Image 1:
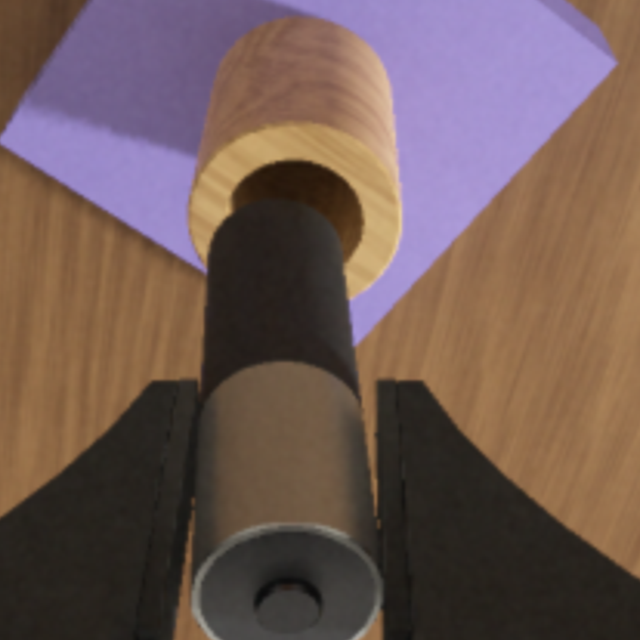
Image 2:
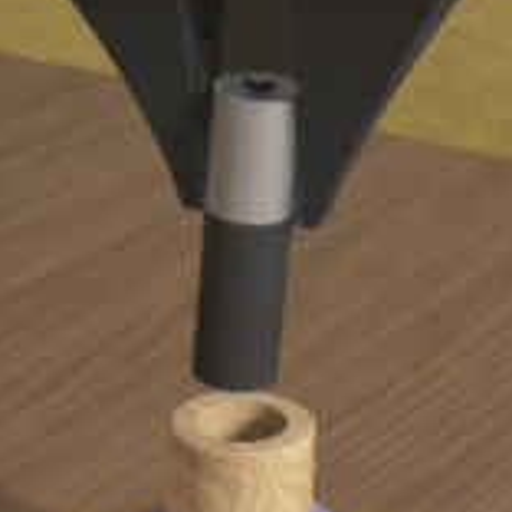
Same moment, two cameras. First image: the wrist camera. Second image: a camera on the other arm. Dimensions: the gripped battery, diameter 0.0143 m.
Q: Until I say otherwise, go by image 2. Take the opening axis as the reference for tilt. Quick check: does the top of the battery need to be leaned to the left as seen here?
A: Yes.
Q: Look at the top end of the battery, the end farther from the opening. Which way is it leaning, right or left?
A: Right
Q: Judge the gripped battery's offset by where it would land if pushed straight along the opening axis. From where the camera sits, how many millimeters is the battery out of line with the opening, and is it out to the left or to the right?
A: 2 mm, to the left
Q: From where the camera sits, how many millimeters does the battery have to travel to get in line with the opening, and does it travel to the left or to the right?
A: 2 mm, to the right
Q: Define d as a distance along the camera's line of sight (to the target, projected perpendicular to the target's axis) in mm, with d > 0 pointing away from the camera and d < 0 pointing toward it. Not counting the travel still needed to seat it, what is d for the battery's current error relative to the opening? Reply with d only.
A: 1
